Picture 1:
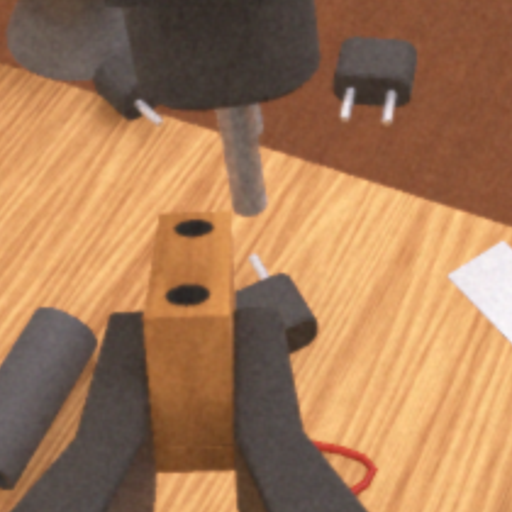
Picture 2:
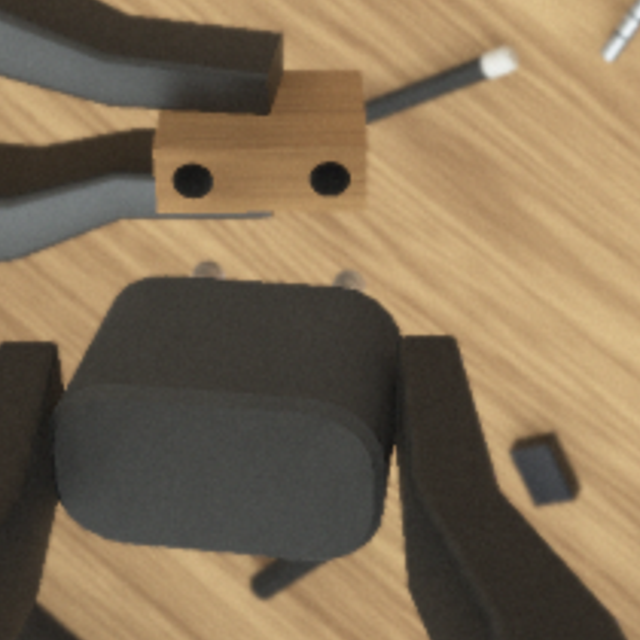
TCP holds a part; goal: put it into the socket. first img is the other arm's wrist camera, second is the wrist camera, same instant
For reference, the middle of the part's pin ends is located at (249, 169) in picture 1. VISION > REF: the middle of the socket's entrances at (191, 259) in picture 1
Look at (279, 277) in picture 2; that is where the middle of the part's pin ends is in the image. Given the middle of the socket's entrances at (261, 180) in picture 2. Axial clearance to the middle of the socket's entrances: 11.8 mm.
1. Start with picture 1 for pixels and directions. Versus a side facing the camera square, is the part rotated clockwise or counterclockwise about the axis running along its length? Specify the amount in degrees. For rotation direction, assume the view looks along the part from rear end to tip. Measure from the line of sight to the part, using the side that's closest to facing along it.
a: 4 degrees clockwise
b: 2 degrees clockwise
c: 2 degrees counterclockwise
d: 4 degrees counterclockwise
a
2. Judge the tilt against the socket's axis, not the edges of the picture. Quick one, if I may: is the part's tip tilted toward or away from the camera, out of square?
Away
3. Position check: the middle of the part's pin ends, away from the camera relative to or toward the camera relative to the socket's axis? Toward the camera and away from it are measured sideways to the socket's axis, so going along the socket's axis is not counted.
away
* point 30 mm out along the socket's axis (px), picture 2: (255, 307)
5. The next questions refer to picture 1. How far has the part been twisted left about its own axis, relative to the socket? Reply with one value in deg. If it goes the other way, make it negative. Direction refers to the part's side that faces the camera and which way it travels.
0
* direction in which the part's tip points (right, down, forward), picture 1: [0.12, 0.82, 0.56]
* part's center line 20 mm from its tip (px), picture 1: (228, 30)
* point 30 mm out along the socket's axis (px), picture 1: (176, 43)
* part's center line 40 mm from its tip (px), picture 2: (220, 456)
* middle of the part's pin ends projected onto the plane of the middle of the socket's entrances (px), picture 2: (280, 230)
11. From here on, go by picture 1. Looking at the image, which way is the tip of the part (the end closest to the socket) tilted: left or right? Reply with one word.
right
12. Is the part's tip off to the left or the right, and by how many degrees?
The right, 6°
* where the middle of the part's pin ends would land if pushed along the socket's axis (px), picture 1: (252, 249)
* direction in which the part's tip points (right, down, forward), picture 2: [0.13, -0.42, 0.90]
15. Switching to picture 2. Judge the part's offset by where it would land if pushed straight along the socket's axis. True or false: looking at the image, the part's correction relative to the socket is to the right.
False
